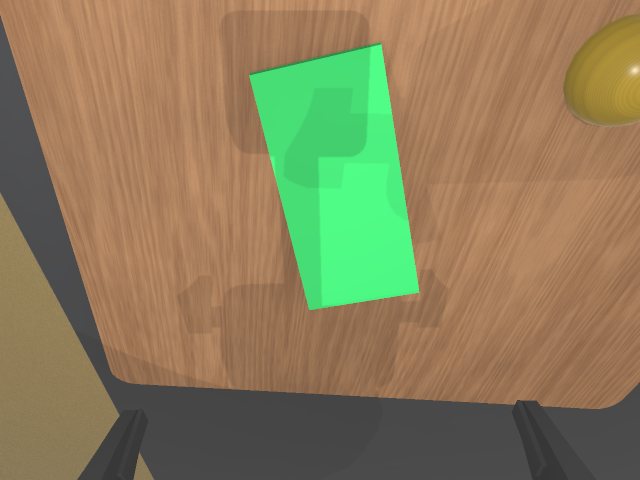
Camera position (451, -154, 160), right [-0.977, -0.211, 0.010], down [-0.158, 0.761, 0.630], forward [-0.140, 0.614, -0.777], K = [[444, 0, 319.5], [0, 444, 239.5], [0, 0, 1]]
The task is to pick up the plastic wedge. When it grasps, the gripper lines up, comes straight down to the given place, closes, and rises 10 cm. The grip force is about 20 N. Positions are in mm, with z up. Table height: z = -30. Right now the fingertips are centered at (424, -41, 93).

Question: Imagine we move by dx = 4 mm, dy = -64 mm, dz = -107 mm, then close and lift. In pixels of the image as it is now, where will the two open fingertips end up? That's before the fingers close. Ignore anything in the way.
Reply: (211, 64) and (485, 55)

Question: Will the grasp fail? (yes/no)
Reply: yes

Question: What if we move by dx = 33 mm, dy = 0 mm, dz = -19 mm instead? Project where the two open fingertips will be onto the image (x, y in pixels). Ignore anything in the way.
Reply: (53, 345) and (393, 337)
